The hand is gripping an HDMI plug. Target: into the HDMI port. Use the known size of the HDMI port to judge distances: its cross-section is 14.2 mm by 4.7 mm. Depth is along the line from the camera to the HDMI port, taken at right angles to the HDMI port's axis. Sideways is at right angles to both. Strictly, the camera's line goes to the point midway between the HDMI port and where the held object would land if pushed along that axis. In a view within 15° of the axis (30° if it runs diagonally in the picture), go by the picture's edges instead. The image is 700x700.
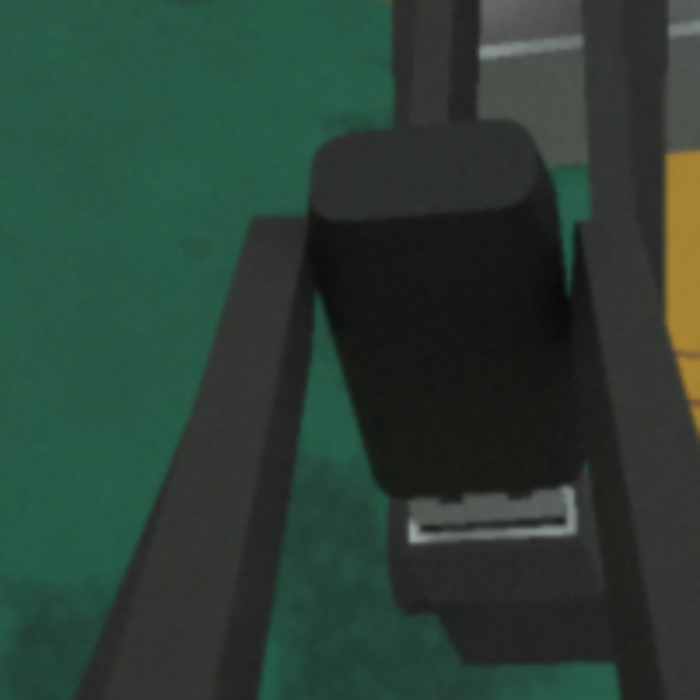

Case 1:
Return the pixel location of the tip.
(489, 498)

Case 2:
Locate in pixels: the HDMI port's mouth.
(492, 505)

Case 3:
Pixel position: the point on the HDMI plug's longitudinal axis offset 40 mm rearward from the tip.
(434, 228)

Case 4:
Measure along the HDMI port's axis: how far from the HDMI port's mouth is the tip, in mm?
1.2 mm

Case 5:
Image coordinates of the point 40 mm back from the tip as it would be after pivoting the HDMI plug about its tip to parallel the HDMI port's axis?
(367, 232)

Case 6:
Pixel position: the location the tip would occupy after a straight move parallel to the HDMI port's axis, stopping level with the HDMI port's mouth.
(492, 504)

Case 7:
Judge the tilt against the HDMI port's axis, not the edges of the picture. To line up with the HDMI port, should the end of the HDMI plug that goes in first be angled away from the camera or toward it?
toward

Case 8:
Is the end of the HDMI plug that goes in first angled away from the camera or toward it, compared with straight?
away

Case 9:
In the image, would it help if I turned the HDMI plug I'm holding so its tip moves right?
Yes

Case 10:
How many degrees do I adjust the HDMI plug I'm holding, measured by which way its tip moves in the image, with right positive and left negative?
6.8°
